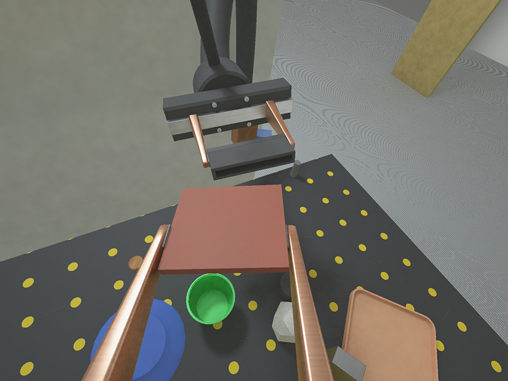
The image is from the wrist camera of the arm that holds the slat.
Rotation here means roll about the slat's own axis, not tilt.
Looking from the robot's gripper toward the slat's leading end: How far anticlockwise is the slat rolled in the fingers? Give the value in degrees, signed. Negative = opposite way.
3
